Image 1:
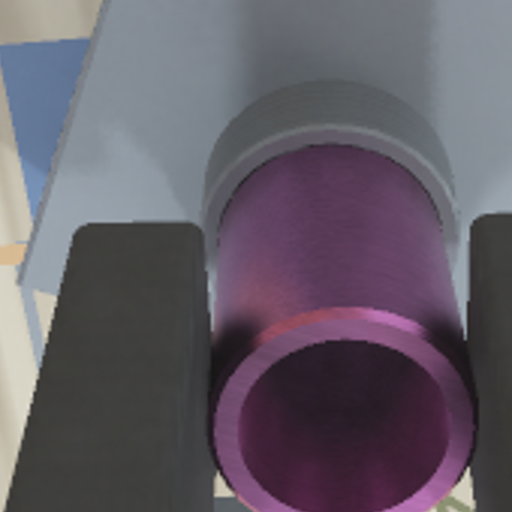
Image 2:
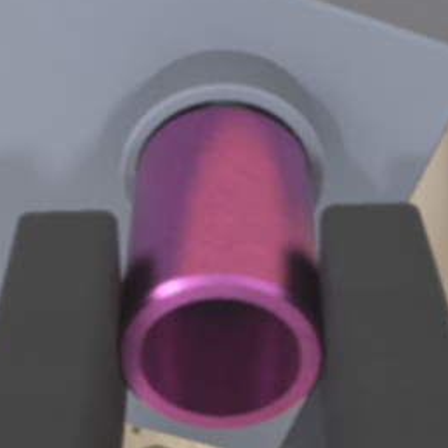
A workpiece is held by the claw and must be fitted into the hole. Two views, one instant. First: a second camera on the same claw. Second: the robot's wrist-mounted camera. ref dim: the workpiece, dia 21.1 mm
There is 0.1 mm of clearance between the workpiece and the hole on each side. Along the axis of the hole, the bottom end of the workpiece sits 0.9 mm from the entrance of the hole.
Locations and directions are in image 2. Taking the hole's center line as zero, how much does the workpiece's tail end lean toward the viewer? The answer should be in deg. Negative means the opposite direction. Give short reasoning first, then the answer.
If it were straight, the workpiece would be seen about 32° from end-on
It's seen about 36° from end-on
Its tail end leans 36 - 32 = 4° away from the viewer, so its leading end points toward the viewer
Answer: -4
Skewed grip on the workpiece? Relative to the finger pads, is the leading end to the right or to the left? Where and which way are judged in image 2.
Right
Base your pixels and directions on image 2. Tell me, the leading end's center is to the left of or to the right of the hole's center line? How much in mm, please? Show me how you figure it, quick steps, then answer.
Leading end at (223, 182), hole at (223, 177)
Gap along the axis ≈ 0.9 mm
Pushed straight in, it lands at (223, 178)
Its miss has a component of 0.2 px to the left
Scale that way ≈ 8.26 px/mm
Offset = 0.2 / 8.26 = 0.0 mm
Answer: 0.0 mm
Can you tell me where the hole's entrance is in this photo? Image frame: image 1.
(330, 242)
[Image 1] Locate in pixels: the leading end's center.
(330, 247)
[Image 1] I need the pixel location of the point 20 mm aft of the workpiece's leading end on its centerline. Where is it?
(338, 360)
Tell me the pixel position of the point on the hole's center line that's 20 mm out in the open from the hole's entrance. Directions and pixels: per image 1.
(333, 369)
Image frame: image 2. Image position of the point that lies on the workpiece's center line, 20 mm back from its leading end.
(221, 292)
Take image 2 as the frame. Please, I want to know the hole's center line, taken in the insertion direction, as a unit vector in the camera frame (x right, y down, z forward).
[0.00, -0.51, 0.86]
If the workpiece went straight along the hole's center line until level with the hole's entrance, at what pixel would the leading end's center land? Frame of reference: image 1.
(330, 242)
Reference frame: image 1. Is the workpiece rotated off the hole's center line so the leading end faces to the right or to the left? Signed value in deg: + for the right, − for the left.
-1
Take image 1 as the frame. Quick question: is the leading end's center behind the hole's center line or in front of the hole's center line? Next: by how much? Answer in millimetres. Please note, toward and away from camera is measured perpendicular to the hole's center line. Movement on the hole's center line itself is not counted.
0.0 mm
